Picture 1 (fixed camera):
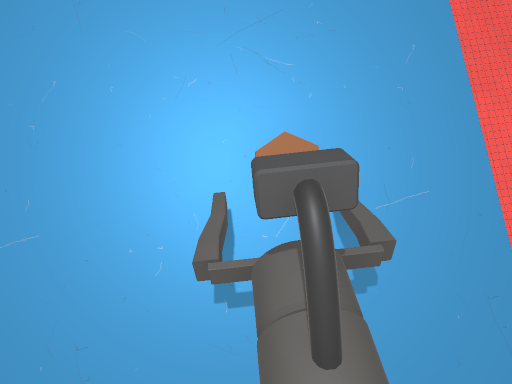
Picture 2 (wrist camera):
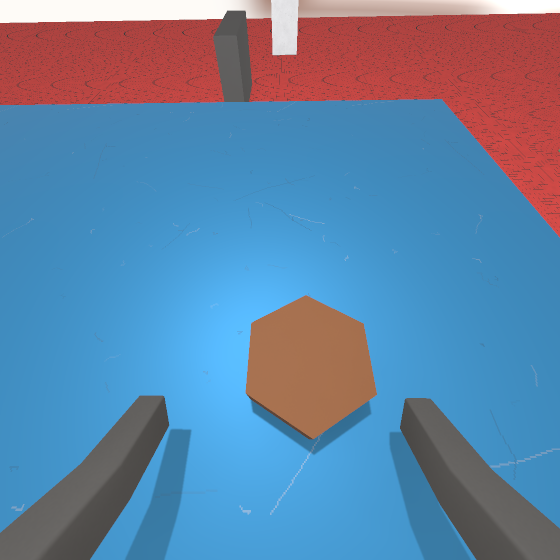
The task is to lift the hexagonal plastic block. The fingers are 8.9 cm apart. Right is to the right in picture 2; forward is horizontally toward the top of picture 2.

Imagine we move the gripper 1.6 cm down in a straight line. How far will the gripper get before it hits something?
All the way
